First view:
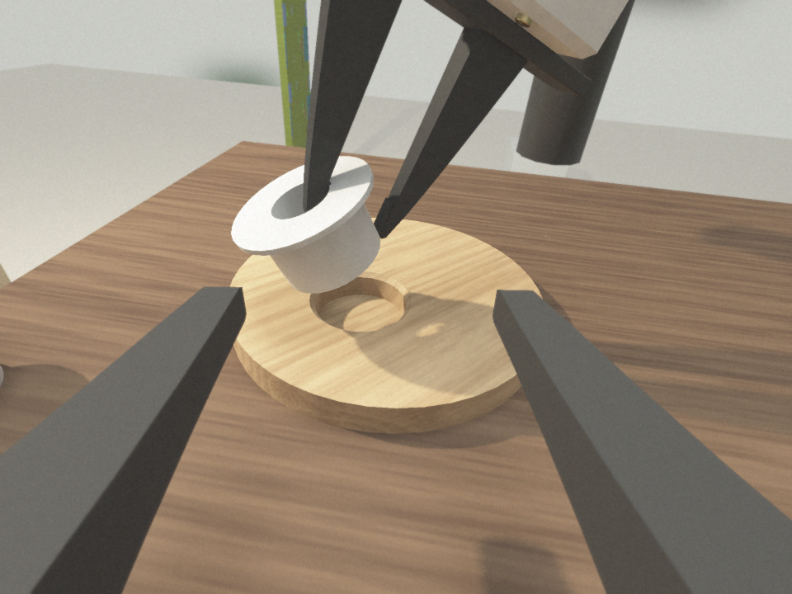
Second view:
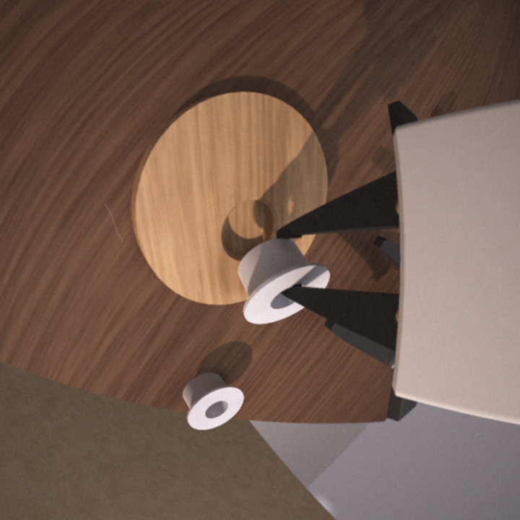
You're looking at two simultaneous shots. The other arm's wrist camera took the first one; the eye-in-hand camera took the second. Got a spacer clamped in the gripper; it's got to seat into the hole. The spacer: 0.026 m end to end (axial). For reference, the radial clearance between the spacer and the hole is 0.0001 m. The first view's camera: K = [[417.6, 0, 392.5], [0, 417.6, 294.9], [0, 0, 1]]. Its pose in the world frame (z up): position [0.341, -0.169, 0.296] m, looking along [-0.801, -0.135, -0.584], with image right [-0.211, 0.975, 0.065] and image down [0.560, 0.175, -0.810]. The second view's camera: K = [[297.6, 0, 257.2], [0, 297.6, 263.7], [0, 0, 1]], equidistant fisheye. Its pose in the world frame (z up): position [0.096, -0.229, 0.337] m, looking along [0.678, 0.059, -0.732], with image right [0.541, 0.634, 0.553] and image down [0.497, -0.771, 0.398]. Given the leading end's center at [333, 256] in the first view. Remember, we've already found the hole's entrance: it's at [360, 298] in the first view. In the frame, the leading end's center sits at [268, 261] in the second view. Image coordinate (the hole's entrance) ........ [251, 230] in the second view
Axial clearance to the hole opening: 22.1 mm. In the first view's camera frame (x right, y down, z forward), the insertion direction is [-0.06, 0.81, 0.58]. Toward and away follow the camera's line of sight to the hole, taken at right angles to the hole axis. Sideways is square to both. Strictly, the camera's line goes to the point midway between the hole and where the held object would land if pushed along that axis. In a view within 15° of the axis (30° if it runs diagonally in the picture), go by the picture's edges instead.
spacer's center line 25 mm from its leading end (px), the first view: [301, 200]
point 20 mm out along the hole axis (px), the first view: [361, 256]
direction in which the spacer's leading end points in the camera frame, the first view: [0.33, 0.67, 0.66]
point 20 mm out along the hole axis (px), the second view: [270, 241]
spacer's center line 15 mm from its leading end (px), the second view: [279, 281]
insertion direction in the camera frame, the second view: [-0.55, -0.40, 0.73]
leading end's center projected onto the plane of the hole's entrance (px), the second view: [247, 247]
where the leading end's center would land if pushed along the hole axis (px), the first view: [334, 303]

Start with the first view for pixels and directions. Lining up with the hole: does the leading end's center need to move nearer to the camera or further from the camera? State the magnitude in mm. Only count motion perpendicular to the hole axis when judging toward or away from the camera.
further, 3.7 mm

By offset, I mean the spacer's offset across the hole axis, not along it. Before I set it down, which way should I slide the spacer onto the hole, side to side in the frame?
Right

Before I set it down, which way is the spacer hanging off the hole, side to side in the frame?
Left

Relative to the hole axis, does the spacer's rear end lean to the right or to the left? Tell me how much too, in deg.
left, 23.5°

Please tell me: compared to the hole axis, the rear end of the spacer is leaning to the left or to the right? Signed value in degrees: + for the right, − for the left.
-23.5

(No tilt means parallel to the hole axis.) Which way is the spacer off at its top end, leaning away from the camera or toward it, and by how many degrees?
Toward the camera, 6.9°

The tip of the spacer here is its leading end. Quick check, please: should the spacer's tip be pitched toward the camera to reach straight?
Yes

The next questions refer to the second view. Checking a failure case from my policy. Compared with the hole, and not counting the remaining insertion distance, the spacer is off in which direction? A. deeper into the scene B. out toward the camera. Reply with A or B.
A

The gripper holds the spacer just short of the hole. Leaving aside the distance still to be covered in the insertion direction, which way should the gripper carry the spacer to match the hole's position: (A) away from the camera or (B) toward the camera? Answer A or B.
B
